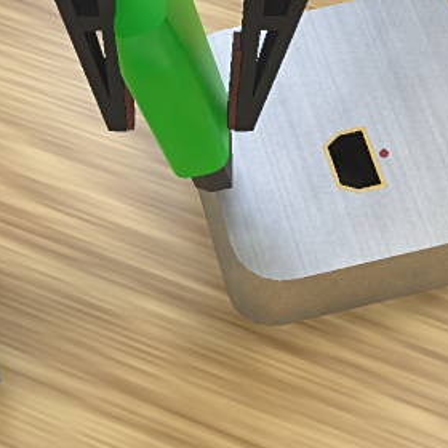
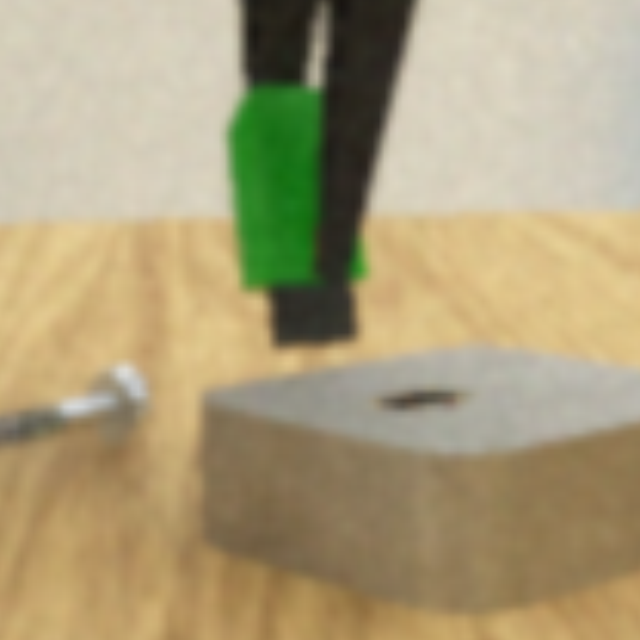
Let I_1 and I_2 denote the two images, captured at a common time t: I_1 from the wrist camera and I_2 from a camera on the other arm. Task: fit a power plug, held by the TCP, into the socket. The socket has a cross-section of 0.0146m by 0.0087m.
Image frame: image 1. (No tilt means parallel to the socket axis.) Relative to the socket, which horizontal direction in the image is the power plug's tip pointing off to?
Right

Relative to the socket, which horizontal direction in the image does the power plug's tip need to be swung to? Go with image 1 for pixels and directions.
Left

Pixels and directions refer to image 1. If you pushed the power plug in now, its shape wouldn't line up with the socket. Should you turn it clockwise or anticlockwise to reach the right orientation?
Turn it anticlockwise.

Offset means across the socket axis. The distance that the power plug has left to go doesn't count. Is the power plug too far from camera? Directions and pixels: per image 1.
No

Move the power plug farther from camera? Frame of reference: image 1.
Yes

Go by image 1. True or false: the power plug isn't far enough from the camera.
True

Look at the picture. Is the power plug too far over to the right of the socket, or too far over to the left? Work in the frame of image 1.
left
